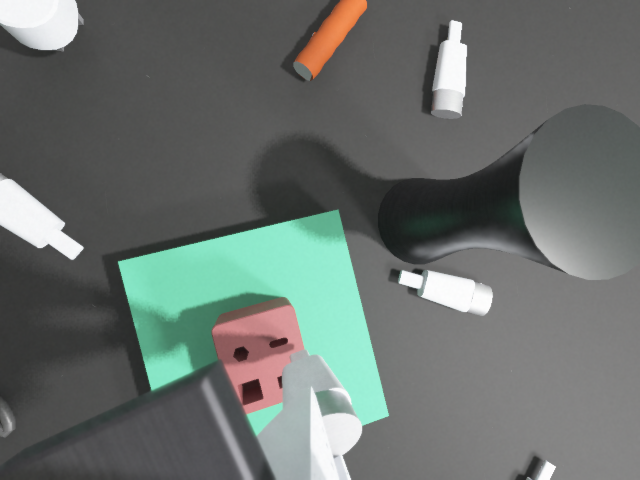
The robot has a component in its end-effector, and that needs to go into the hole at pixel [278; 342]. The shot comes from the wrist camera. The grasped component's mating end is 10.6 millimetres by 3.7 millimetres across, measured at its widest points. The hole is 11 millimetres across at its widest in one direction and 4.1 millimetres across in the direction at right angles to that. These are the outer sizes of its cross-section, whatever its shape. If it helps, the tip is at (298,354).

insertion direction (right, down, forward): [-0.19, 0.02, 0.98]
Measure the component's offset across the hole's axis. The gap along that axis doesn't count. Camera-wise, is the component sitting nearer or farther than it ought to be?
farther
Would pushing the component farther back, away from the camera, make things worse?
Yes
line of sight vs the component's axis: 22°
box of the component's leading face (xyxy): [289, 349, 307, 359]
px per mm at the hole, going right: 1.8
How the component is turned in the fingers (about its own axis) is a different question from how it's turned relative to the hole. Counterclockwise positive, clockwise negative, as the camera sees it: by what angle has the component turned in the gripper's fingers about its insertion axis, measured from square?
-7°
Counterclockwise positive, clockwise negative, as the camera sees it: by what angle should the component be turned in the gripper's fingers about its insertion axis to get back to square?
7°
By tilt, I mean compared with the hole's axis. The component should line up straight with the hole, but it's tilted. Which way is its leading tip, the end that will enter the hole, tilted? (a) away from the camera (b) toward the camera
b
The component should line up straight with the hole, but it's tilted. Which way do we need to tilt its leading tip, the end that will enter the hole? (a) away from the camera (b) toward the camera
a
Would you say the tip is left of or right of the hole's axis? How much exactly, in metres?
0.008 m right
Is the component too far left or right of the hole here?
right
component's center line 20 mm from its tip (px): (303,369)
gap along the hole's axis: 0.009 m
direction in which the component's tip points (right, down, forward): [-0.18, -0.04, 0.98]
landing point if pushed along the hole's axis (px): (296,349)
